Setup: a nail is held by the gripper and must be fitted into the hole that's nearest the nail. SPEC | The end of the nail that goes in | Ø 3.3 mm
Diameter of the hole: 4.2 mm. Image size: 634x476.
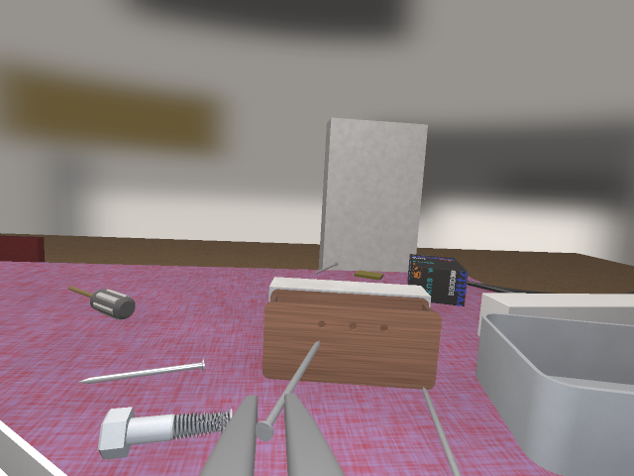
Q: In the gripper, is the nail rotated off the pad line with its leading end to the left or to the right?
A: right
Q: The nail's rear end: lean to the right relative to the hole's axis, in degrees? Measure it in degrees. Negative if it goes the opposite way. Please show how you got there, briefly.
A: Leading end at (319, 341)
50 mm back along its center line: (290, 388)
If it were straight, that would be at (317, 391)
The difference has a component of 27.8 px to the left
At about 2.24 px/mm, that's 27.8 / 2.24 = 12.4 mm
Its rear end leans asin(12.4 / 50) = 14° that way, so its leading end points to the right
Final answer: -14
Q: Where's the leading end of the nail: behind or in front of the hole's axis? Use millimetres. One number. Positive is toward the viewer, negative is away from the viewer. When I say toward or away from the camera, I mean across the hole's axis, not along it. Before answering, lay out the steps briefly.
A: Leading end at (319, 341), hole at (321, 324)
Gap along the axis ≈ 27.2 mm
Pushed straight in, it lands at (319, 323)
Its miss has a component of 1.4 px toward the viewer
Scale that way ≈ 1.45 px/mm
Offset = 1.4 / 1.45 = 1.0 mm
Final answer: +1.0
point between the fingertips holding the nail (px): (271, 406)
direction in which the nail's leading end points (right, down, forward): [0.28, -0.12, 0.95]
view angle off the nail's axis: 29°
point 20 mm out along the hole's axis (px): (321, 337)
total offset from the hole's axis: 1.7 mm
